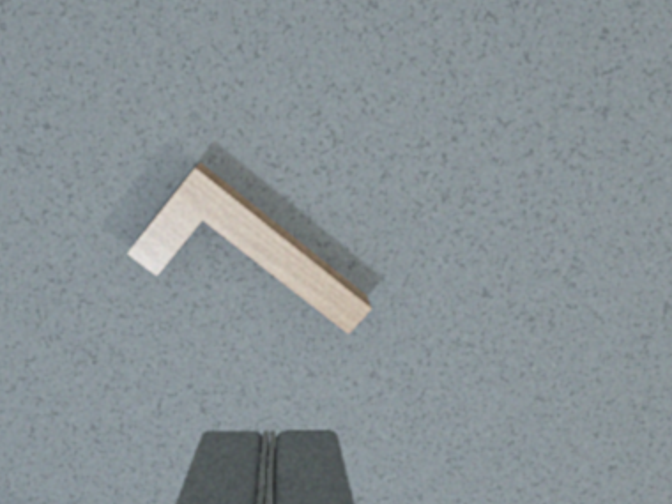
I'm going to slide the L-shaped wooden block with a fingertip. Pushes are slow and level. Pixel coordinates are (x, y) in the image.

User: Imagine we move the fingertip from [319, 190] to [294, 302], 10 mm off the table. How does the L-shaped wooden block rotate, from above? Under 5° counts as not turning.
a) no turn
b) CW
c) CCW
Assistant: b
